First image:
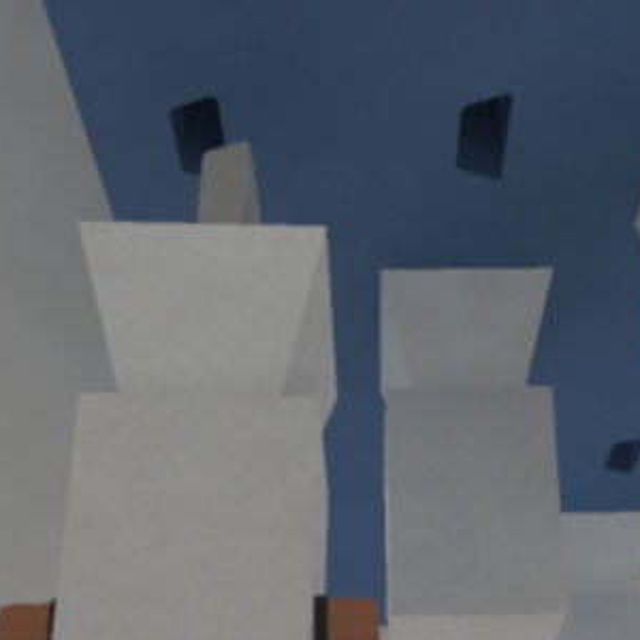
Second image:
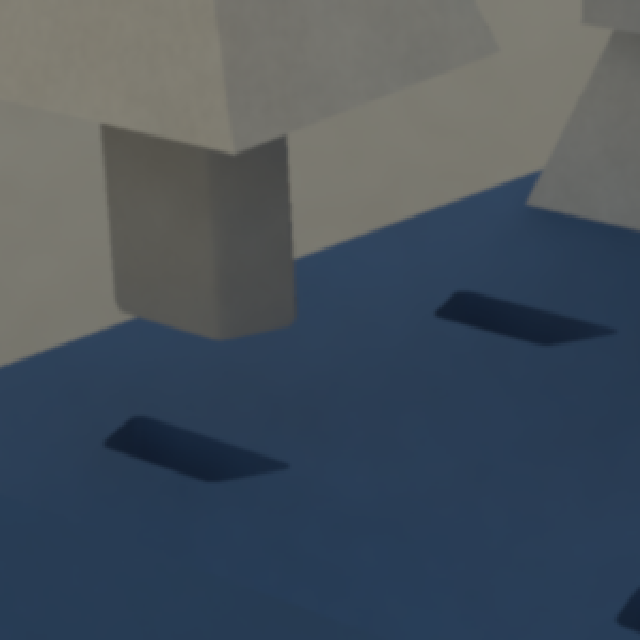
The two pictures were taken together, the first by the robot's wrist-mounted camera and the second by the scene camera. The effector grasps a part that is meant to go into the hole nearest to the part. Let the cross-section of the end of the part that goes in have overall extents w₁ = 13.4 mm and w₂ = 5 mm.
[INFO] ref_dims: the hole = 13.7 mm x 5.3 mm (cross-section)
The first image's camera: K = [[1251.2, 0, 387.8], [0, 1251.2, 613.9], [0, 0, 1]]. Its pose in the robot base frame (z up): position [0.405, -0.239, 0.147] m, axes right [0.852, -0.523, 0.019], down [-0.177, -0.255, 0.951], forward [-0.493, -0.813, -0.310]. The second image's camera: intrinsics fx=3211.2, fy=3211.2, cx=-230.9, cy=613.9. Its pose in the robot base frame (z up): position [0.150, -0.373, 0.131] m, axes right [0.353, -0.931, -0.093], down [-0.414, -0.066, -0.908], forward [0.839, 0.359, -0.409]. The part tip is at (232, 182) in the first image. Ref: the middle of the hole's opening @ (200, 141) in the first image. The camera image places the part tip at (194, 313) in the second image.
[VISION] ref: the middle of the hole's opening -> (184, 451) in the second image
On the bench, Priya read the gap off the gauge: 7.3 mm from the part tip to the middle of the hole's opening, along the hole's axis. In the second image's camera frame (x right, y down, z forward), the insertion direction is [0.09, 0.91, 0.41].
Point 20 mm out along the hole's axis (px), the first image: (194, 303)
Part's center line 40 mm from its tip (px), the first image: (208, 541)
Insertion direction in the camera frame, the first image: [-0.02, -0.95, 0.31]
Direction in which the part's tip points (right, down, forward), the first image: [0.02, -0.95, 0.31]
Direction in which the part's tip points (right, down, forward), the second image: [0.12, 0.90, 0.43]
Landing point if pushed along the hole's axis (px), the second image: (199, 423)
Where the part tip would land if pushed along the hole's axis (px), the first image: (233, 123)

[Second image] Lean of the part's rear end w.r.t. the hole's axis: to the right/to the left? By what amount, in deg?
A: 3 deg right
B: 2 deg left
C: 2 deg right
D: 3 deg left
B

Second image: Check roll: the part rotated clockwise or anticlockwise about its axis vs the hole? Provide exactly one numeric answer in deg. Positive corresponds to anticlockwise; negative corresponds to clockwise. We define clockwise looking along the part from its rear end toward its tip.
0

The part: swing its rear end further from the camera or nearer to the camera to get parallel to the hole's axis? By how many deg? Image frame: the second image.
Further, 1 deg

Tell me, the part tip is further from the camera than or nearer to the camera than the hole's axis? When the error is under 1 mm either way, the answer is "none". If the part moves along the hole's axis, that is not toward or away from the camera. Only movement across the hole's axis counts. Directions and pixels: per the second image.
Further

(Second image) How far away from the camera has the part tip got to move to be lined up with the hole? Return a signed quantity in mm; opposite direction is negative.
-4.7

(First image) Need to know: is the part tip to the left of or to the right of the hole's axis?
Right

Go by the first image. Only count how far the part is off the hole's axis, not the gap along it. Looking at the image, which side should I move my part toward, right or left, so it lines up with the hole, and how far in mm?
Left, 3.5 mm
